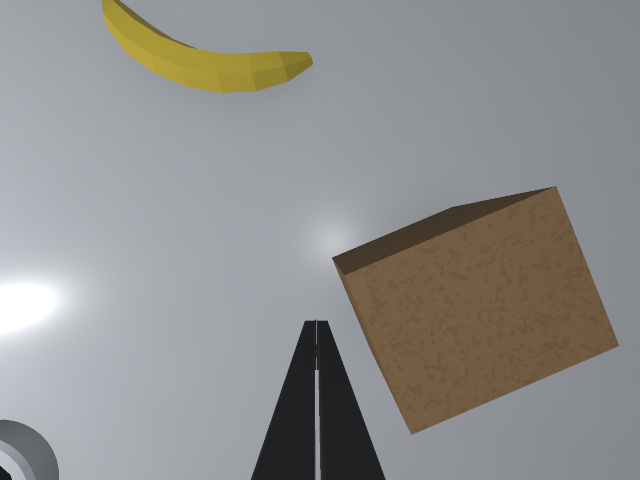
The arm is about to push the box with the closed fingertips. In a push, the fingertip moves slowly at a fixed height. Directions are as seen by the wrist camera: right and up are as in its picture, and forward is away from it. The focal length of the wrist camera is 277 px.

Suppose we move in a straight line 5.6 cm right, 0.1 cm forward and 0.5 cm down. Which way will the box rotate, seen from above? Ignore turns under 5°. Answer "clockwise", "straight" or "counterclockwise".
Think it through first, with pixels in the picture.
The push goes from [316, 327] to [406, 335].
In the picture, it goes mostly right.
The center of mass is at [437, 290]. Projected to the push's height, it's at [441, 291].
The push's line passes below the center of mass.
Pushing right, below the center of mass, turns it counterclockwise.
Answer: counterclockwise

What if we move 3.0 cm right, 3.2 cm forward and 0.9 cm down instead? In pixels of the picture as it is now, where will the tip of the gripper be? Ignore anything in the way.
[358, 326]

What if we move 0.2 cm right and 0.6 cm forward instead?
[319, 325]
